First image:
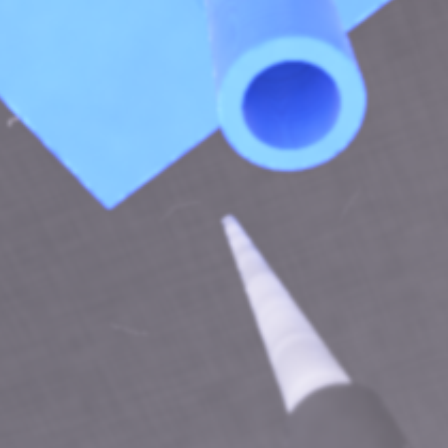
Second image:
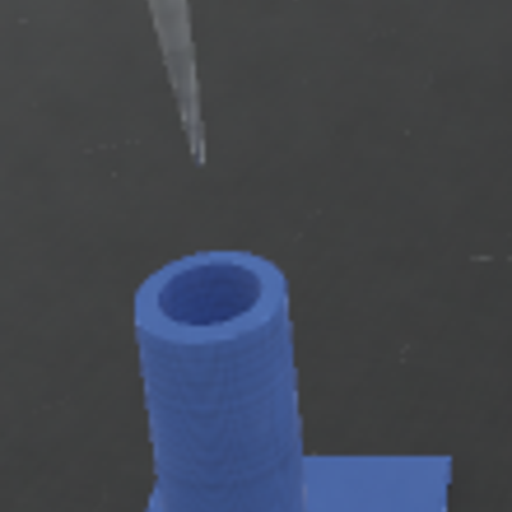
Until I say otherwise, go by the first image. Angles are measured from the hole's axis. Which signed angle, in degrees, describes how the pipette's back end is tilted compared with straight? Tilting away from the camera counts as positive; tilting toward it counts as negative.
-4°
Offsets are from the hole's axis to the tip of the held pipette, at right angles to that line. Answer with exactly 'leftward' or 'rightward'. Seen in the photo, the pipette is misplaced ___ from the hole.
leftward
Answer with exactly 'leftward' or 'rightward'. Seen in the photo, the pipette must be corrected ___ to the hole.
rightward
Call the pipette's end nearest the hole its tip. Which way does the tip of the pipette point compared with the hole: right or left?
Left
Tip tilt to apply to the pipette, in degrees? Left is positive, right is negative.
-9°
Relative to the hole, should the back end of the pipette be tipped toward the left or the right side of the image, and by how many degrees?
Toward the left side, 9 degrees
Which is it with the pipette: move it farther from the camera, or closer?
Move it closer to the camera, 9.8 mm.
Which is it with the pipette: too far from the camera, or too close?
Too far from the camera, 9.8 mm.
